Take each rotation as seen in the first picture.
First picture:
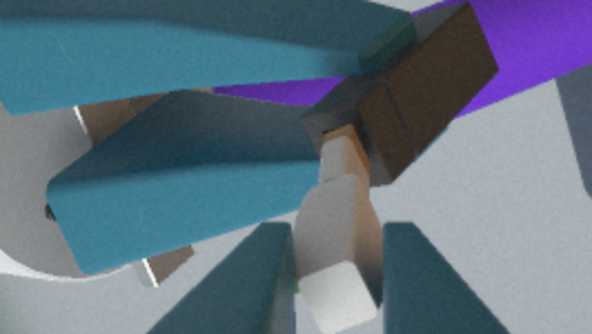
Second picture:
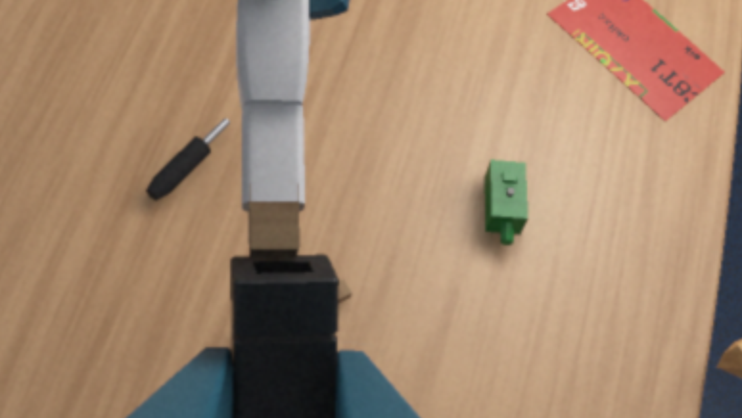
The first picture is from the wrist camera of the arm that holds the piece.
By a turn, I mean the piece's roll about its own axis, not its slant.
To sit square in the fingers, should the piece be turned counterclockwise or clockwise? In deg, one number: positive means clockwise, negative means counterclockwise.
+23
